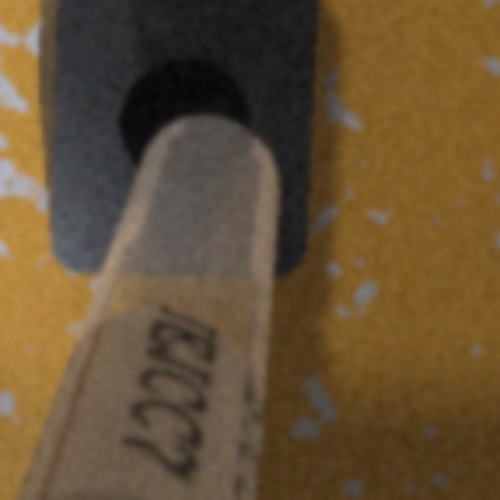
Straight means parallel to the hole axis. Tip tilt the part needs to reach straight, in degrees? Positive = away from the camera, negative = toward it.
-8.6°
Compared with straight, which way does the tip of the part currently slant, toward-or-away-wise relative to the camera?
Away from the camera
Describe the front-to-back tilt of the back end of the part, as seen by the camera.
Leaning toward the camera
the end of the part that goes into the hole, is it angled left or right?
right
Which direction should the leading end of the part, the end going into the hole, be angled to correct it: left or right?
left
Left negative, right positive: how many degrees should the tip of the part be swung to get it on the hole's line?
-11.1°
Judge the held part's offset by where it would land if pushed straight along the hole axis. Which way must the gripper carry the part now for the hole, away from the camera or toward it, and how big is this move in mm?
Toward the camera, 1.5 mm.
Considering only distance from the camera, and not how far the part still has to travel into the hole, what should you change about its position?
Move it closer to the camera
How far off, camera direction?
1.5 mm too far from the camera.
